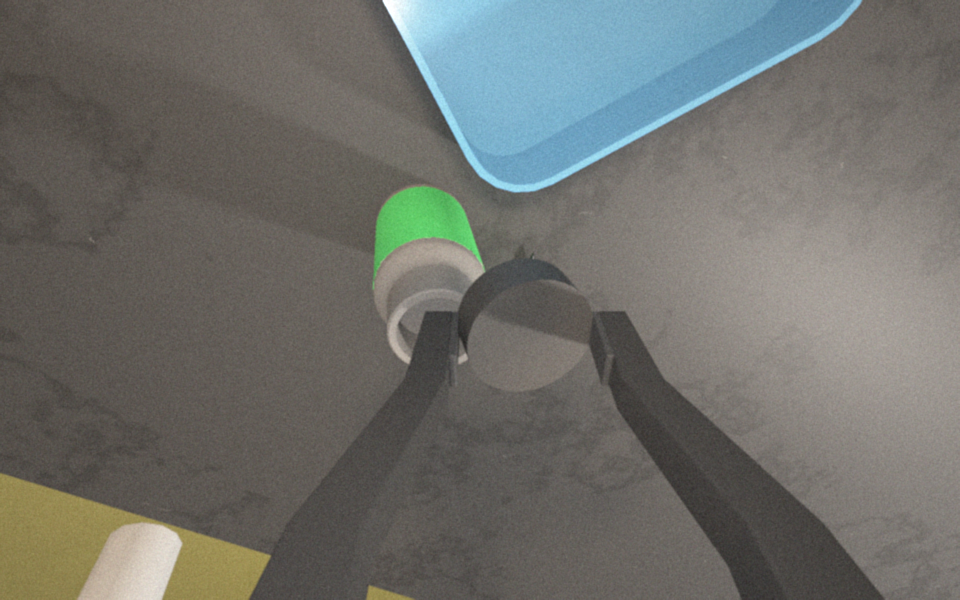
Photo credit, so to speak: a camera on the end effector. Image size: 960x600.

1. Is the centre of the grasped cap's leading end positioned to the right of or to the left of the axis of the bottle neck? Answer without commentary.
right

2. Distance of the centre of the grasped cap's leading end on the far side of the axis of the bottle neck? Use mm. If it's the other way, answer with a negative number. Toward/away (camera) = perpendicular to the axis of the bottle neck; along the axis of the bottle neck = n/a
-9

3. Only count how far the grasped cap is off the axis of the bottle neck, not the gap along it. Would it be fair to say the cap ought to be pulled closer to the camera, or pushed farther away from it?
pushed

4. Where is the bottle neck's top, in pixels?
[437, 332]

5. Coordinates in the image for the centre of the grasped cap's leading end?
[516, 313]

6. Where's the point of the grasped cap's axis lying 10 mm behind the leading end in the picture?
[528, 333]

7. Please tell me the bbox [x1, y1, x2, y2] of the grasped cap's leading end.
[456, 258, 573, 363]

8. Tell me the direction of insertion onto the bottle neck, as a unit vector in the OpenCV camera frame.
[-0.15, -0.52, 0.84]

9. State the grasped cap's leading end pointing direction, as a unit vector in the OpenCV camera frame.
[-0.25, -0.49, 0.84]

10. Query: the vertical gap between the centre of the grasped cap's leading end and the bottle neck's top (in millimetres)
13 mm

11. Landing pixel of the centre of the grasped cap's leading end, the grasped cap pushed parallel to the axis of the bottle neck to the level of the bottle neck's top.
[507, 290]

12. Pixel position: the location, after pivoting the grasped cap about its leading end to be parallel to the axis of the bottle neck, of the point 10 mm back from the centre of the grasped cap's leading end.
[524, 334]
